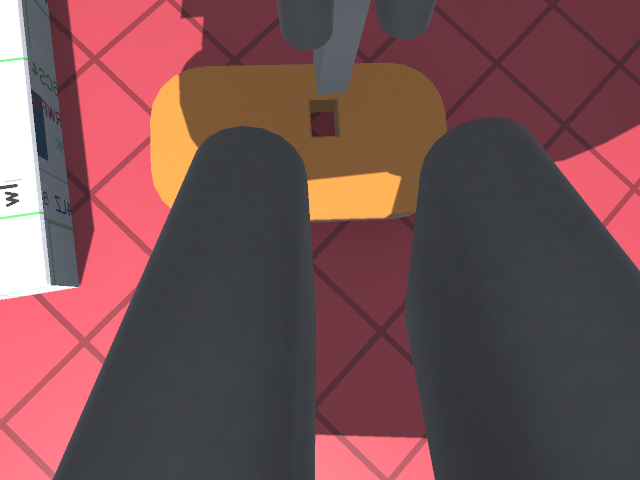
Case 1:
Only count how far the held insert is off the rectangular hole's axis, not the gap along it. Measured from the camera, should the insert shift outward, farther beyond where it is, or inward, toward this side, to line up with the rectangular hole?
Inward
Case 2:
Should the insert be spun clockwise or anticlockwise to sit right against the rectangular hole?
clockwise
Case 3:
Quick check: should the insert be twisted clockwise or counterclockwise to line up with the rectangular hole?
clockwise
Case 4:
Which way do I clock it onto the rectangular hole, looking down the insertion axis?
Clockwise
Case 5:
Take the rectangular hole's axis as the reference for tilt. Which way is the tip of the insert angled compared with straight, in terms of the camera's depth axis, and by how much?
Toward the camera, 2°
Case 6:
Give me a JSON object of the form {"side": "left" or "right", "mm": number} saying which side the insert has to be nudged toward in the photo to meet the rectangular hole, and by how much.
{"side": "right", "mm": 0.8}
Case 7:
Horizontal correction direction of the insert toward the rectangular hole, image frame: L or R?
R
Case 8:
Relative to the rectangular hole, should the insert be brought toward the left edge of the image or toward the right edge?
It should be brought toward the right edge.
